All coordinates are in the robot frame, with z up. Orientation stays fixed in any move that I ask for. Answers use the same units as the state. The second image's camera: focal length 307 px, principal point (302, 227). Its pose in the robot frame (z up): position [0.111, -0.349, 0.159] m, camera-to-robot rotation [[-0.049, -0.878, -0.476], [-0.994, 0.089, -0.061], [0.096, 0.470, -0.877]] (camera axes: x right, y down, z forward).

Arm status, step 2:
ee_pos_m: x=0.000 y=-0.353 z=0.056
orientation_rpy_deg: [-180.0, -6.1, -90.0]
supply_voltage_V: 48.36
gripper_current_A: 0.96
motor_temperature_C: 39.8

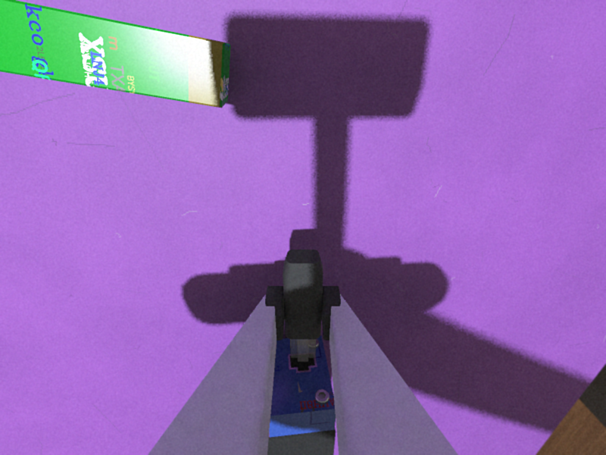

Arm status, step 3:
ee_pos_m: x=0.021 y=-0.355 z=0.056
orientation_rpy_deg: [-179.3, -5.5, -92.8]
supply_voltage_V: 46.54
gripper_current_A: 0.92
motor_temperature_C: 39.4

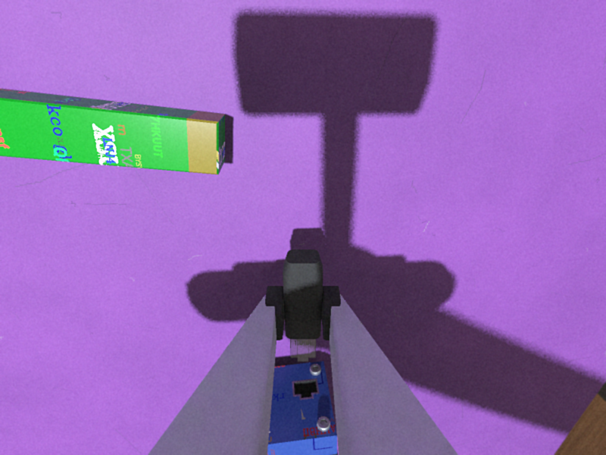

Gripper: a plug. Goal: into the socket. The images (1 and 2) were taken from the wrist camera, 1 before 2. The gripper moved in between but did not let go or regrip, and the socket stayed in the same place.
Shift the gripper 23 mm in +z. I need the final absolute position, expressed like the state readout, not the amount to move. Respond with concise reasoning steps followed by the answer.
Now at x=0.021 y=-0.355 z=0.056
Move by x=0.000 y=0.000 z=0.023
x: 0.021 + 0.000 = 0.021
y: -0.355 + 0.000 = -0.355
z: 0.056 + 0.023 = 0.079
Final answer: x=0.021 y=-0.355 z=0.079
